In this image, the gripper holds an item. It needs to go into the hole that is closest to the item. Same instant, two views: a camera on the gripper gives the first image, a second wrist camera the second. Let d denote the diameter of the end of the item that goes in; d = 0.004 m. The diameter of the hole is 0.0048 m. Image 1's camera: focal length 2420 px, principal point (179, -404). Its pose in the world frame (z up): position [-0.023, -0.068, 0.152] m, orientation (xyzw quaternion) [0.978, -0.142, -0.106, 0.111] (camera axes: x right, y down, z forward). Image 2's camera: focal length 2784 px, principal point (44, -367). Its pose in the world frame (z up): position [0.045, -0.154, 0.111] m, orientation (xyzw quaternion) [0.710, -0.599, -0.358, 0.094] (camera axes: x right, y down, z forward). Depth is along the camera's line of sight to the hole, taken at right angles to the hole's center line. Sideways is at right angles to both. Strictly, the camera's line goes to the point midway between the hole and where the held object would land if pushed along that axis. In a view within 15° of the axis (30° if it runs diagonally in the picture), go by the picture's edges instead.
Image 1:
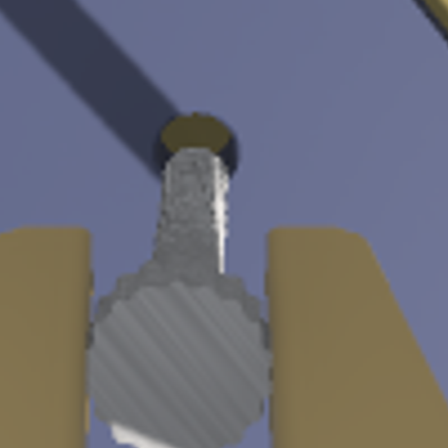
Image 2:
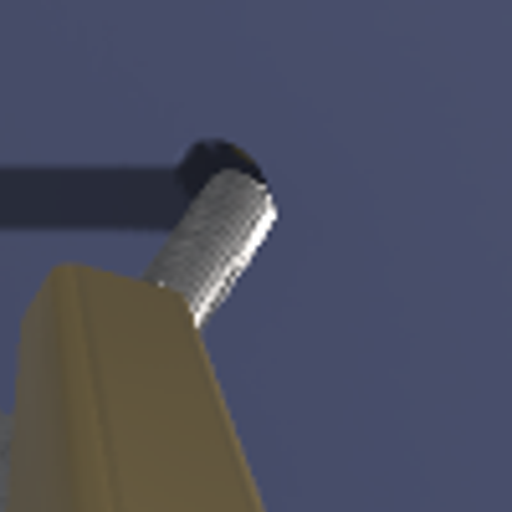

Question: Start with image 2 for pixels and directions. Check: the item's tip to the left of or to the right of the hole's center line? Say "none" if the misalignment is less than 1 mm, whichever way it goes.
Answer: Right
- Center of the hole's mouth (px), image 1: (196, 152)
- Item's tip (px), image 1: (195, 176)
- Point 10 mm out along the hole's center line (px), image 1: (197, 212)
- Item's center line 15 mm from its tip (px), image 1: (186, 279)
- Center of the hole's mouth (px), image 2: (220, 182)
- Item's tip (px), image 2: (241, 202)
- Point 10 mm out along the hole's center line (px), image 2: (137, 290)
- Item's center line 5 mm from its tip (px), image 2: (201, 259)
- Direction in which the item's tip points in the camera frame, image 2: [0.45, -0.41, 0.80]
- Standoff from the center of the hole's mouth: 0.2 mm
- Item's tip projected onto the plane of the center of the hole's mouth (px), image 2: (242, 199)
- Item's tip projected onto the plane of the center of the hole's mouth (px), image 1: (195, 175)
